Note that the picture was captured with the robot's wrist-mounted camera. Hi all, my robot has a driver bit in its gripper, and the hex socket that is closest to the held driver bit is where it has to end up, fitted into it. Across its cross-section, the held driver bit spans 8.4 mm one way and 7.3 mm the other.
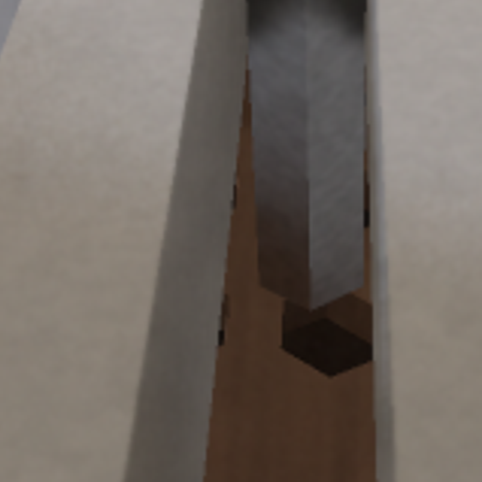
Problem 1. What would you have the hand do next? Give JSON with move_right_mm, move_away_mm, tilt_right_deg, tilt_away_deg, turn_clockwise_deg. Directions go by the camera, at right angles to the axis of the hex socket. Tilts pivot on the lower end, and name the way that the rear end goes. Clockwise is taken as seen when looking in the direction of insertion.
{"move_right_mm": 2.3, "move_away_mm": 3.2, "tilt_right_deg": 7, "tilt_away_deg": 1, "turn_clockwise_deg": 1}

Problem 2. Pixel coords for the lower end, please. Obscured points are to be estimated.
(311, 265)

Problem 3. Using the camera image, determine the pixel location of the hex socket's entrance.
(331, 329)

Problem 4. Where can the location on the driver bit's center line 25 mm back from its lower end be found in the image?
(307, 23)

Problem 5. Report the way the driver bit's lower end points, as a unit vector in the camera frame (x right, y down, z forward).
[0.00, 0.73, 0.68]

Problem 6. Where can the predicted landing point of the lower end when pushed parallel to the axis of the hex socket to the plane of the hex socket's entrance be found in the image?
(293, 357)
